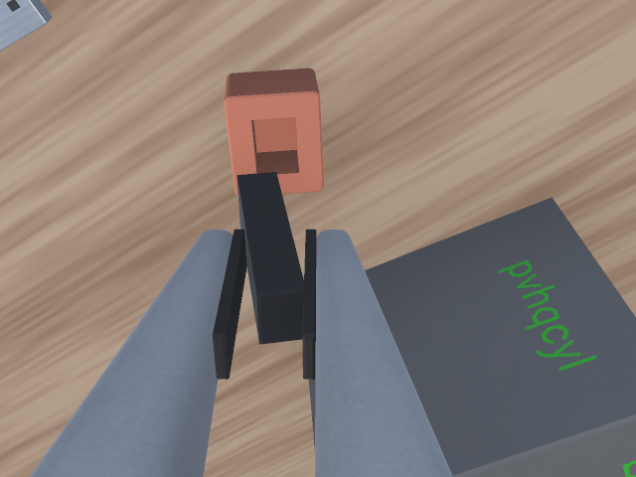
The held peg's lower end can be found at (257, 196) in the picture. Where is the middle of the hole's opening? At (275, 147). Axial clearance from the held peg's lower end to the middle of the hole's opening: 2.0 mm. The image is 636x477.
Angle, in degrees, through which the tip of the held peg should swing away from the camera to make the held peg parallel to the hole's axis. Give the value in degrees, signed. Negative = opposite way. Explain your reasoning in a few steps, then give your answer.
If it were straight, the held peg would be seen about 29° from end-on
It's seen about 33° from end-on
Its back end leans 33 - 29 = 4° away from the camera, so its tip points towards the camera
Final answer: +4

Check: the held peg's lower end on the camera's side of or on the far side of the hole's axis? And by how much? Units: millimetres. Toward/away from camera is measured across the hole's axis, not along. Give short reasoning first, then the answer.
Tip at (257, 196), hole at (275, 147)
Gap along the axis ≈ 2.0 mm
Pushed straight in, it lands at (257, 191)
Its miss has a component of 43.9 px away from the camera
Scale that way ≈ 4.27 px/mm
Offset = 43.9 / 4.27 = 10.3 mm
Final answer: Far side, 10.3 mm

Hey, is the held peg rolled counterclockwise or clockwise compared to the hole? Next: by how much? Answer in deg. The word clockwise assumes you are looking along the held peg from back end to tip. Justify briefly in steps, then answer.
Across its tip, its midline runs from (241, 197) to (273, 194)
Matched to the hole, that would run from (241, 198) to (273, 193)
So it's rolled about 2° clockwise
Final answer: Clockwise, 2°

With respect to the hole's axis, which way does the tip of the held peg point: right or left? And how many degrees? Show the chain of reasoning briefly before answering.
Tip at (257, 196)
30 mm back along its center line: (275, 286)
If it were straight, that would be at (257, 279)
The difference has a component of 17.9 px right
At about 5.68 px/mm, that's 17.9 / 5.68 = 3.2 mm
Its back end leans asin(3.2 / 30) = 6° that way, so its tip points left
Final answer: Left, 6°

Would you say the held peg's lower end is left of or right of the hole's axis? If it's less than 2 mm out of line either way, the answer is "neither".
Left

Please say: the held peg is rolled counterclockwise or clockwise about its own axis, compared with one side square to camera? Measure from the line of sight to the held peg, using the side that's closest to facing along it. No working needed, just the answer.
Clockwise

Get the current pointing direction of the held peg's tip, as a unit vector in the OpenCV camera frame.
[-0.18, -0.59, 0.79]
